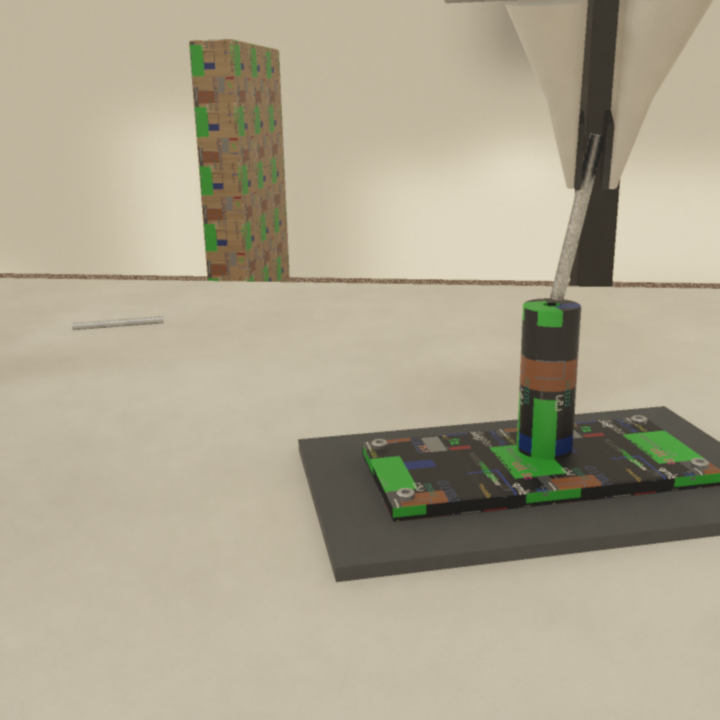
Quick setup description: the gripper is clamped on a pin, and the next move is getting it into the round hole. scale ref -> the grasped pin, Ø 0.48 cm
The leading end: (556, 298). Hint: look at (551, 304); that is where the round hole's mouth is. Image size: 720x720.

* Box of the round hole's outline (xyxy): [542, 302, 561, 306]
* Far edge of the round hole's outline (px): (552, 302)
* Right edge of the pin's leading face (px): (563, 300)
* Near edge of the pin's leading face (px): (556, 300)
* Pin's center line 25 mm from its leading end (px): (574, 227)
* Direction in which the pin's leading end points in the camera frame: [-0.16, 0.93, 0.33]
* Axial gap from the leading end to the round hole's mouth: 1.5 mm
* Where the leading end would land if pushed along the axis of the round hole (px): (556, 302)
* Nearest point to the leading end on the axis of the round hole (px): (552, 300)
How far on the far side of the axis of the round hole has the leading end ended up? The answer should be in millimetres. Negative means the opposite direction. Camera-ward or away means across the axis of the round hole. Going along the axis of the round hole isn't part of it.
3.0
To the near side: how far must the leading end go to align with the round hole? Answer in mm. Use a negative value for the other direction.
3.0
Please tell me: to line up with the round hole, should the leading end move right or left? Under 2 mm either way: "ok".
ok
